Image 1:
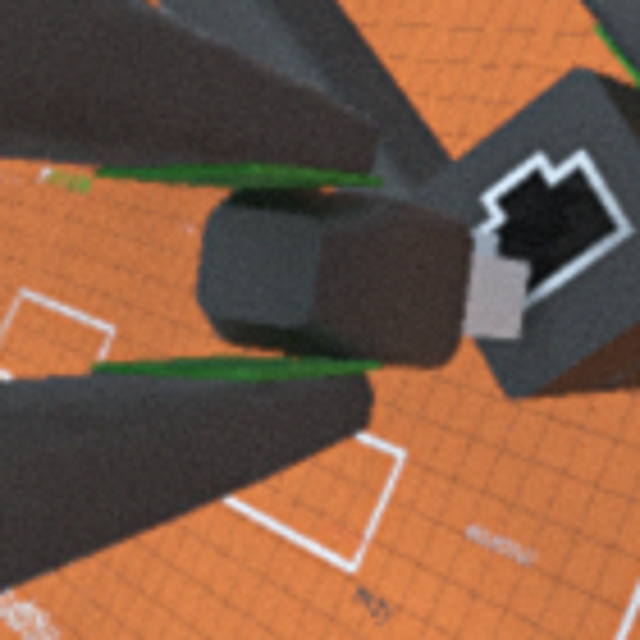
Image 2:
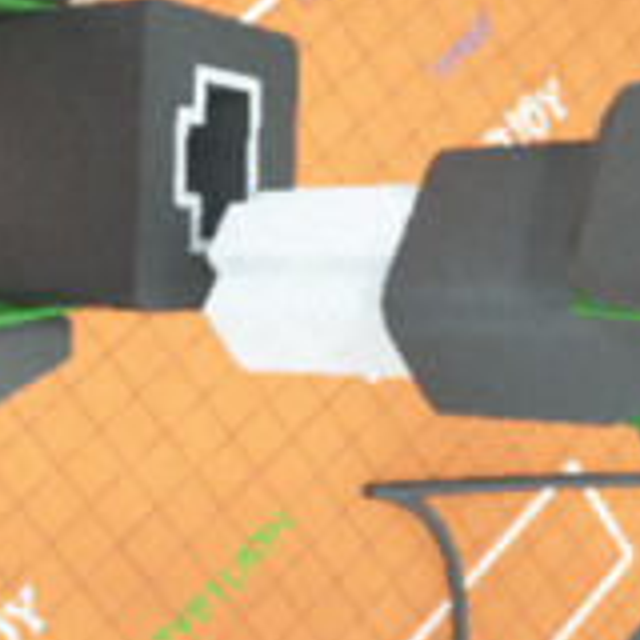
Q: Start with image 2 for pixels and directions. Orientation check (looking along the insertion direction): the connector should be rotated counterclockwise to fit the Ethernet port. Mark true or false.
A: True
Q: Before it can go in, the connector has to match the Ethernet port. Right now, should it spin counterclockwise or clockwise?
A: counterclockwise
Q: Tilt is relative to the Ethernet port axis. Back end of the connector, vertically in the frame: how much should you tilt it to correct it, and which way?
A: 3°, down
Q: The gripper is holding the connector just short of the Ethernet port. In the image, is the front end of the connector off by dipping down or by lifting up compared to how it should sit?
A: down
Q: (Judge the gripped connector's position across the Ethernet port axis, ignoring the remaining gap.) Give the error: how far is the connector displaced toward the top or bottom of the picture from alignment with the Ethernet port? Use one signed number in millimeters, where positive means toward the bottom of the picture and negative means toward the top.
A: +8.7 mm
